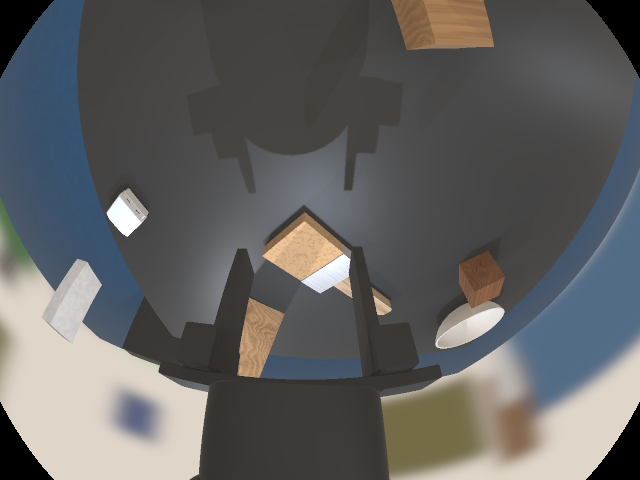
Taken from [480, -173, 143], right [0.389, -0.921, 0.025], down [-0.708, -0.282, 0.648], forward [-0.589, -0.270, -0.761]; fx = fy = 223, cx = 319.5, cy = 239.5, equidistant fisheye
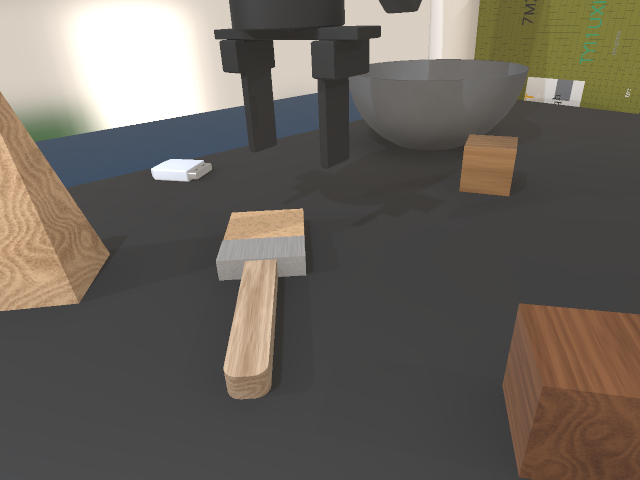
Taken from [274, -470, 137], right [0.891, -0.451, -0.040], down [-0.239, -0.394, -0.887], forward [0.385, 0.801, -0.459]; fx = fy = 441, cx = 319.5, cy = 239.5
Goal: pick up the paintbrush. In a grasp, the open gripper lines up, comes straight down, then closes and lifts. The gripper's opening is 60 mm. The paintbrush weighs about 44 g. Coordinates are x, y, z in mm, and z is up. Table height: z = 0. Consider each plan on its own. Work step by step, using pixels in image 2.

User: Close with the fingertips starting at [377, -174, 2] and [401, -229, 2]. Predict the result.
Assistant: Open fingertips: [272, 211] and [333, 231]
Their height above the table: 2 mm
Way in: clear.
The fingers overlap it by 10 mm from their tips.
They meet a corner or a slope.
That's too steep for friction to hold.
Answer: It slips out as the fingers close.

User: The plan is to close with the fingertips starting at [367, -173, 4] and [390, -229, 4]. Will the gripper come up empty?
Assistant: Open fingertips: [258, 211] and [319, 232]
Their height above the table: 4 mm
Way in: clear.
The fingers overlap it by 8 mm from their tips.
They meet a corner or a slope.
That's too steep for friction to hold.
Answer: Yes

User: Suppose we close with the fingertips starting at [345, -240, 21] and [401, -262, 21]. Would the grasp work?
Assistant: Open fingertips: [260, 232] and [359, 224]
Their height above the table: 21 mm
Way in: clear.
Between the pads: nothing. They close 8 mm short of it.
Answer: No.

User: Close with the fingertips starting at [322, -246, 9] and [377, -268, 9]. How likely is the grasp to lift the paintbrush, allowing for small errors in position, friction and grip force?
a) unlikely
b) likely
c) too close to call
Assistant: Open fingertips: [227, 263] and [330, 255]
Their height above the table: 9 mm
Way in: a finger hits the paintbrush at [220, 251].
Answer: a

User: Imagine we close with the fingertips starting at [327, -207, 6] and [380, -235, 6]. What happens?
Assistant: Open fingertips: [219, 238] and [310, 236]
Their height above the table: 6 mm
Way in: clear.
The fingers overlap it by 6 mm from their tips.
Width at the pads: 52 mm
Once gripped, the pads press on it about 5° from head-on.
Weight: about 44 g
Center of mass: [262, 263], 33 mm horizontally from the middle of where it's gripped
The pads can hold that.
Answer: It's held firmly, and lifts cleanly.

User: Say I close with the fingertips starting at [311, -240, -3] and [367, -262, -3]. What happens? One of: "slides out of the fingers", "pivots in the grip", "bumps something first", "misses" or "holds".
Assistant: Open fingertips: [209, 281] and [310, 273]
Their height above the table: -3 mm
Way in: a finger hits the table at [315, 260].
Answer: bumps something first
